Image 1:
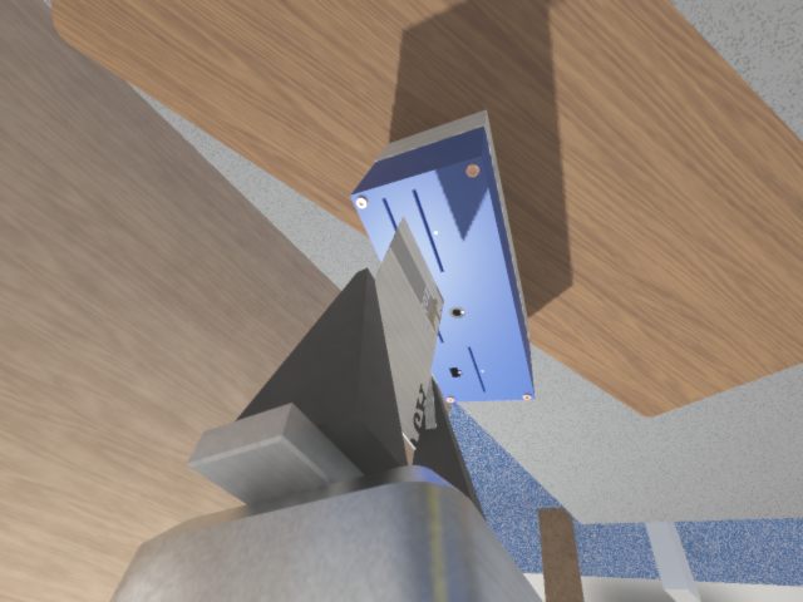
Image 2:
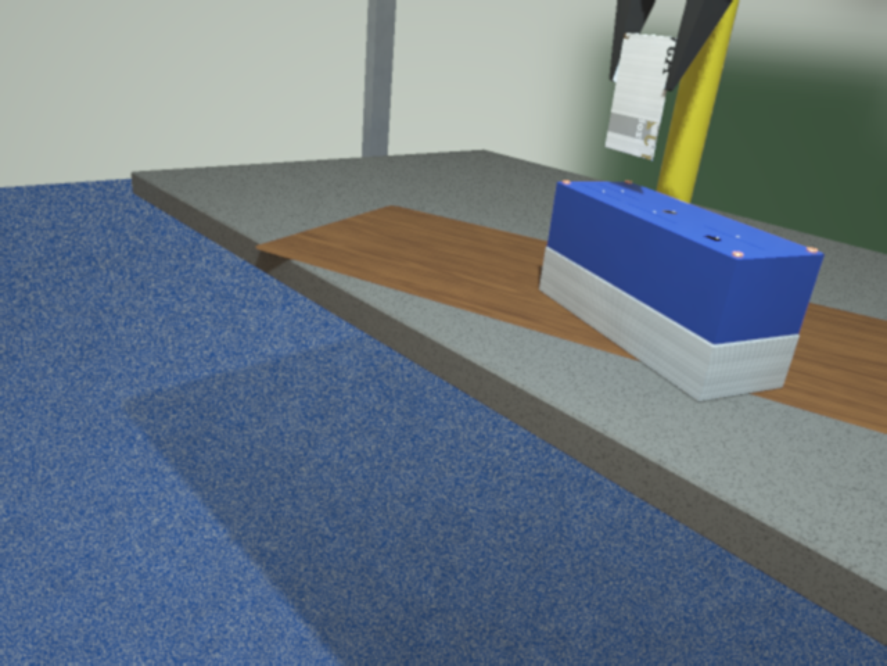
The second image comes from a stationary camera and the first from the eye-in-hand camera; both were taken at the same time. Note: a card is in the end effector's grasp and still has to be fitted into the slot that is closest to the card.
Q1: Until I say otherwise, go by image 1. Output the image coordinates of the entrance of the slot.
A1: [429, 234]
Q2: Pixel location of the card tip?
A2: [425, 262]
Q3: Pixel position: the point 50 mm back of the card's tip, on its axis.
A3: [405, 330]
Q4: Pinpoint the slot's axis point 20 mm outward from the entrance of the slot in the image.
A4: [423, 252]
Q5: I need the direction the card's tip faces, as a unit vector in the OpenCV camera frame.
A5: [0.21, -0.64, 0.74]
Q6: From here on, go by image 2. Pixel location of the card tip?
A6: [627, 153]
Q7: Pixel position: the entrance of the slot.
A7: [618, 191]
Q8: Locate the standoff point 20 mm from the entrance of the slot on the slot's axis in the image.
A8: [622, 166]
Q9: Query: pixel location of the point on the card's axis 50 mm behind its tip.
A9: [640, 86]
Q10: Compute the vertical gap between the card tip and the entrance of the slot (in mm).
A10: 30.5 mm
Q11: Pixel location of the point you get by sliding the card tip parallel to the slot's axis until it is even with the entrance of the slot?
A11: [620, 191]
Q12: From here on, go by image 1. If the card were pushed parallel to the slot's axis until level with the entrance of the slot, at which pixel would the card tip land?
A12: [433, 232]
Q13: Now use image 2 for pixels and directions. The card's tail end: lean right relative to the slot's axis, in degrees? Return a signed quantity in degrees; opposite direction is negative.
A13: 0
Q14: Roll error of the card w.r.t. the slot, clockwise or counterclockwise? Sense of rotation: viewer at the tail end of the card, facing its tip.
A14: counterclockwise
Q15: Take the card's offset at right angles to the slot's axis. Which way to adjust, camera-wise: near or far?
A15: Near.
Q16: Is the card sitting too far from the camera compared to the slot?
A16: Yes
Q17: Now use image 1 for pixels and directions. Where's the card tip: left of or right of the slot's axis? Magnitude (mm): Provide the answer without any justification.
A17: right, 2.0 mm
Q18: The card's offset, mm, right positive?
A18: 2.0 mm
